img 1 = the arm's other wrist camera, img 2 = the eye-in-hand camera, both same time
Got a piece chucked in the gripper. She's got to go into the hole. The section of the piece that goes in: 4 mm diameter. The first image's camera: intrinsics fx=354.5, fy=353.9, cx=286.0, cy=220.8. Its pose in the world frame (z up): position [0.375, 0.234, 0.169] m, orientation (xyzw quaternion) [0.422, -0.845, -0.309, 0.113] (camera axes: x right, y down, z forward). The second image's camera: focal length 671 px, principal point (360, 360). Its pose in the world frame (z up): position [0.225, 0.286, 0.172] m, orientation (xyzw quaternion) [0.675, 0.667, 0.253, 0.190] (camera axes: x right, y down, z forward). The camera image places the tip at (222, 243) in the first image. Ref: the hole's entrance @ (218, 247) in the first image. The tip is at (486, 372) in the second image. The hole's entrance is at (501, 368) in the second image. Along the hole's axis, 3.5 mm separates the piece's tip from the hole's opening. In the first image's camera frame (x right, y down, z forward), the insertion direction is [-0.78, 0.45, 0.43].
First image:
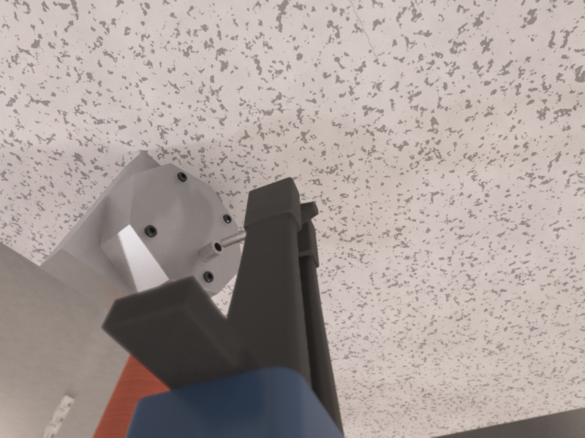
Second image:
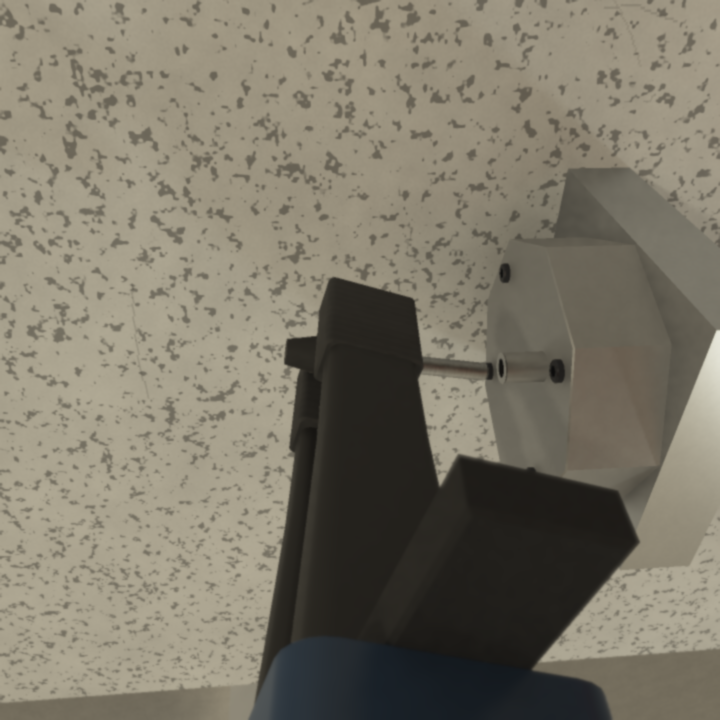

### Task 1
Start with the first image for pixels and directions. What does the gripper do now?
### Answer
Tilt the piece's tail end 9 degrees toward the top of the picture and 5 degrees toward the viewer, pivoting on its tip. Move the piece 0.7 mm away from the viewer. Then slide it straight in.
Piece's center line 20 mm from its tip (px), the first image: (261, 228)
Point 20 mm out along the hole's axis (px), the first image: (251, 226)
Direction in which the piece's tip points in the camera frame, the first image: [-0.88, 0.34, 0.34]
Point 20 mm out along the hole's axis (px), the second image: (412, 371)
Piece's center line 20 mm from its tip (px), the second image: (399, 363)
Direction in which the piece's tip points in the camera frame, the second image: [0.98, 0.10, 0.18]
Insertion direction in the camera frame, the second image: [1.00, -0.04, 0.08]
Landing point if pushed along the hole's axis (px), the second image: (501, 371)
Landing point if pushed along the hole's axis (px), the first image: (216, 247)
